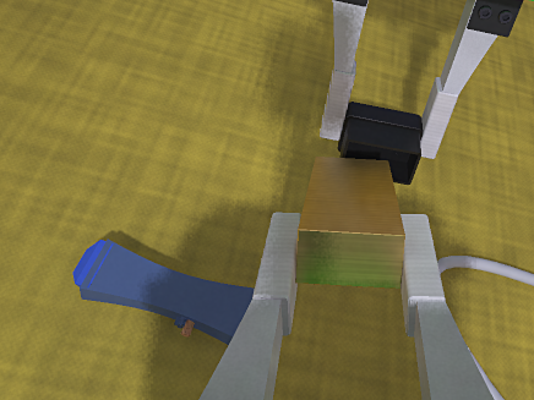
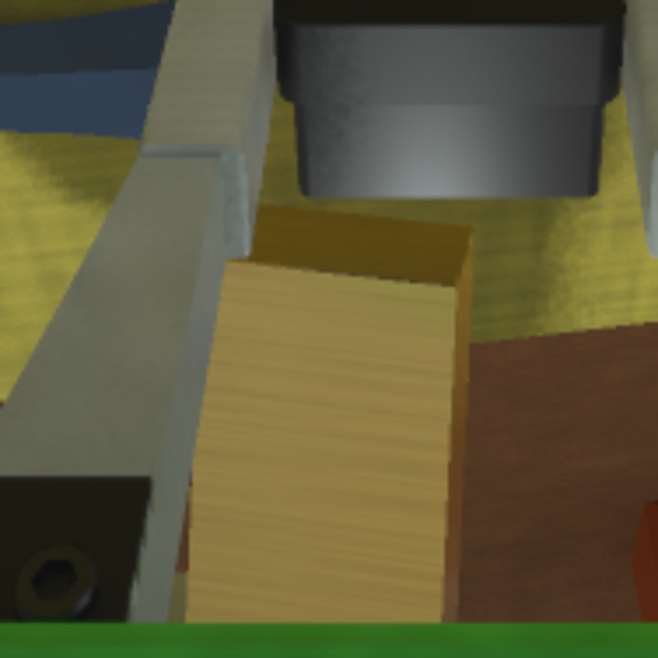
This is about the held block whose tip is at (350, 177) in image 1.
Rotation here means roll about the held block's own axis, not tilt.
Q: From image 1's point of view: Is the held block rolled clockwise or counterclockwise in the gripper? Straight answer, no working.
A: Clockwise
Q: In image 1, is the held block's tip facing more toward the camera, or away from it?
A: Away
